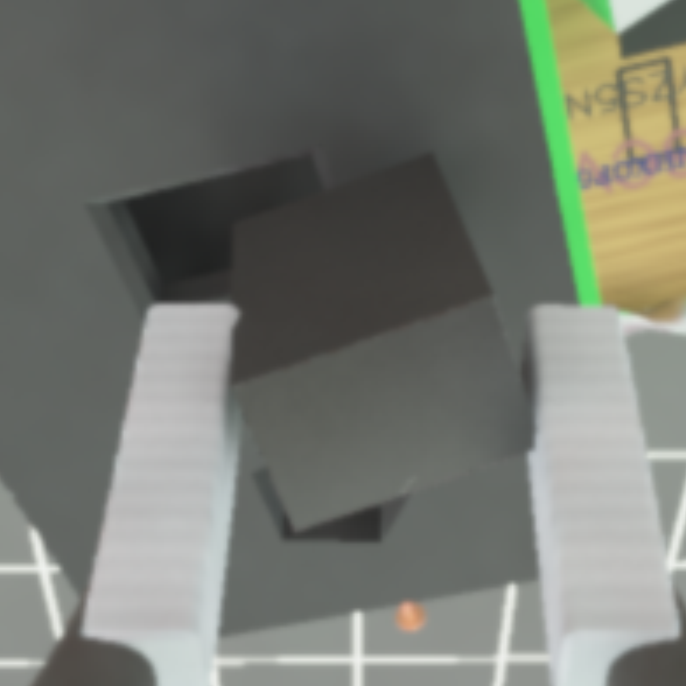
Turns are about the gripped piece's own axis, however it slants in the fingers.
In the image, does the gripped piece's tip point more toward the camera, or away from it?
Away

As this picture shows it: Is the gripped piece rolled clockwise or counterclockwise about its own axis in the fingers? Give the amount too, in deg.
Counterclockwise, 19°

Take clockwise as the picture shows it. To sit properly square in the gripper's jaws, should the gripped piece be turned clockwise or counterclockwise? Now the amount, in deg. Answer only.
Clockwise, 19°
